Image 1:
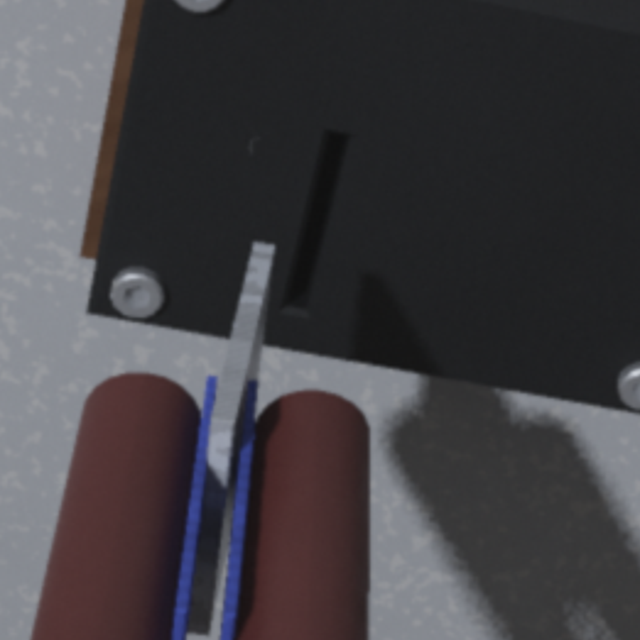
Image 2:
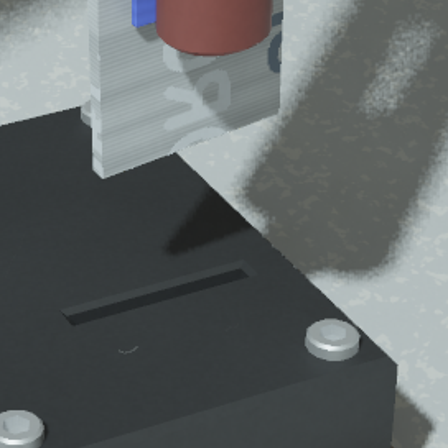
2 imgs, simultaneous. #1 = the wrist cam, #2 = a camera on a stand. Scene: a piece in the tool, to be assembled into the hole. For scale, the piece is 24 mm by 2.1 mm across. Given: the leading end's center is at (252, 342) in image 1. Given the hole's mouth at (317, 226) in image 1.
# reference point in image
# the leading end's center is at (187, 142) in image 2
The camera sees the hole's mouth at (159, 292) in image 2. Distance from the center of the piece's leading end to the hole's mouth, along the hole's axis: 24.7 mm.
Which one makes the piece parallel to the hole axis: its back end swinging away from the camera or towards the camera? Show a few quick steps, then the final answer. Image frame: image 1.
Leading end at (252, 342)
30 mm back along its center line: (213, 518)
If it were straight, that would be at (232, 534)
The difference has a component of 14.6 px towards the camera
At about 8.54 px/mm, that's 14.6 / 8.54 = 1.7 mm
Its back end leans asin(1.7 / 30) = 3° that way, so its leading end points away from the camera
Answer: Away

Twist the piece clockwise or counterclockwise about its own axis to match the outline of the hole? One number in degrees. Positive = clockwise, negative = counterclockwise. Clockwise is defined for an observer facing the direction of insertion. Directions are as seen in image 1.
5

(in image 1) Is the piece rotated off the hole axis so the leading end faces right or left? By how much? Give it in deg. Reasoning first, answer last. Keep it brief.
Leading end at (252, 342)
30 mm back along its center line: (213, 518)
If it were straight, that would be at (232, 534)
The difference has a component of 20.8 px left
At about 11.21 px/mm, that's 20.8 / 11.21 = 1.9 mm
Its back end leans asin(1.9 / 30) = 4° that way, so its leading end points right
Answer: Right, 4 degrees

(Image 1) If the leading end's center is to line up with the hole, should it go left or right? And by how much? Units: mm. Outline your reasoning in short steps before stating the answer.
Leading end at (252, 342), hole at (317, 226)
Gap along the axis ≈ 24.7 mm
Pushed straight in, it lands at (265, 219)
Its miss has a component of 52.3 px left
Scale that way ≈ 8.69 px/mm
Offset = 52.3 / 8.69 = 6.0 mm
Answer: Right, 6.0 mm
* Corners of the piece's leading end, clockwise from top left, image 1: (254, 241), (275, 244), (250, 438), (231, 435)
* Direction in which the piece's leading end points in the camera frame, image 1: [0.02, -0.45, 0.89]
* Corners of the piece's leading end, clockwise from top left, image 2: (93, 171), (268, 106), (279, 114), (102, 180)
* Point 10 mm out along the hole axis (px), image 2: (160, 224)
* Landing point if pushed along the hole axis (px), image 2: (184, 316)

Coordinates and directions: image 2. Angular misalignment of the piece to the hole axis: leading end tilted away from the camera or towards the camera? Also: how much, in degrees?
Away, 5 degrees

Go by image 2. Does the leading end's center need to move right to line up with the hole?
No
